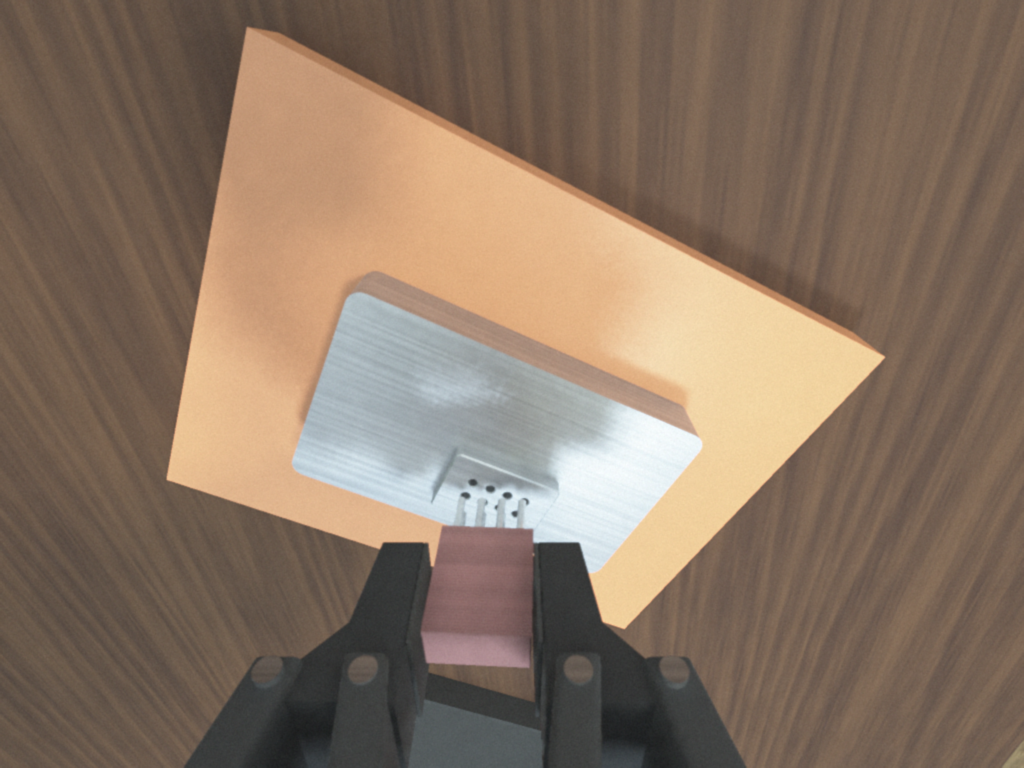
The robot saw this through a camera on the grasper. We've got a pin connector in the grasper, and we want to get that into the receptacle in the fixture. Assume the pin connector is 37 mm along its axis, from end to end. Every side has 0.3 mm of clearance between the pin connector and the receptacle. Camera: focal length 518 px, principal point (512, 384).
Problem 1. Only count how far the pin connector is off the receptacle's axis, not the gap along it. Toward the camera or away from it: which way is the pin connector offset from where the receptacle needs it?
Toward
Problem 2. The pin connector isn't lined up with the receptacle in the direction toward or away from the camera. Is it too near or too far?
Too near
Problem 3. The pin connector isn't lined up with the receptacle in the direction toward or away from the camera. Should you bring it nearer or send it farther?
Farther
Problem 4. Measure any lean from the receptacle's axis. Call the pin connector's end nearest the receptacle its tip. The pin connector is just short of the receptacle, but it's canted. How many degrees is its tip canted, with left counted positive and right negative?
-2°
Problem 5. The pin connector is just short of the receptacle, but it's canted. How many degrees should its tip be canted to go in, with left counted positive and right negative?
+2°
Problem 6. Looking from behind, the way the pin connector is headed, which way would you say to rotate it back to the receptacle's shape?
Clockwise.
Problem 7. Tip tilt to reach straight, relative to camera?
3° away from the camera.
